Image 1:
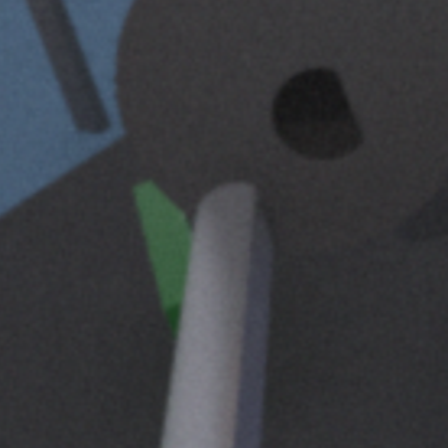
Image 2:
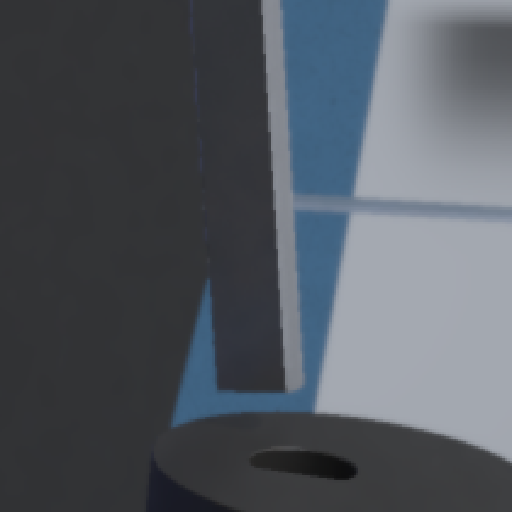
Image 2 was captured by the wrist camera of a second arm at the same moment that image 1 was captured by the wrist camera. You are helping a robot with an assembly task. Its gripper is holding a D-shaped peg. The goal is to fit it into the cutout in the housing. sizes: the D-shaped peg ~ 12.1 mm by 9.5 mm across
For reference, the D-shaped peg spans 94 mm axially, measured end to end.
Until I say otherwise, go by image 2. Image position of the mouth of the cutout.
(303, 464)

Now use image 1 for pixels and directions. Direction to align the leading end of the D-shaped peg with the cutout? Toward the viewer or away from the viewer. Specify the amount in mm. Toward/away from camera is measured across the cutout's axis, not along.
16 mm toward

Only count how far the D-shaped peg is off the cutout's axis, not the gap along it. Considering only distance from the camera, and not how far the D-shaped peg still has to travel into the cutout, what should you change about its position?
Move it closer to the camera

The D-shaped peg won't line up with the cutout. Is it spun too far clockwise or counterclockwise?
It's spun 9° too far clockwise.

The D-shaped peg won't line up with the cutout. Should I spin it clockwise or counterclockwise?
Spin it 9° counterclockwise.

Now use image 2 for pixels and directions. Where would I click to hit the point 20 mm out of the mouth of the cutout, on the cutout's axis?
(320, 307)

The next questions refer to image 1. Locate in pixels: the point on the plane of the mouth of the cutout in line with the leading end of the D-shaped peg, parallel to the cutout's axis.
(245, 205)

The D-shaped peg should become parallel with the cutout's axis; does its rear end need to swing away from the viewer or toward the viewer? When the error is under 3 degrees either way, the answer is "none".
Toward

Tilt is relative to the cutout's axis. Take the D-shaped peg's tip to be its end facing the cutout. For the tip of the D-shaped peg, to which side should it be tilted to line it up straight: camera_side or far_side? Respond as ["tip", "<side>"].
["tip", "far_side"]

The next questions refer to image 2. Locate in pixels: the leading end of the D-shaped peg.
(260, 385)

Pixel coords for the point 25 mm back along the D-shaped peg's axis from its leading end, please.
(248, 207)

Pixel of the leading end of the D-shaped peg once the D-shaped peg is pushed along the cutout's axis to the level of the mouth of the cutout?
(256, 424)

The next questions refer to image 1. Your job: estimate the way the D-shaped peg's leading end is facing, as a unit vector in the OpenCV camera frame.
[0.13, -0.46, 0.88]

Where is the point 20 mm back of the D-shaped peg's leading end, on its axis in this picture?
(231, 304)

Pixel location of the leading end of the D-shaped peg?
(239, 221)

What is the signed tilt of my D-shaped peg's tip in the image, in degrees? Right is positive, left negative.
-8°

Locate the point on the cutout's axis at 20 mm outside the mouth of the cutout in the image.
(305, 170)

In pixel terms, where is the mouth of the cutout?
(321, 116)
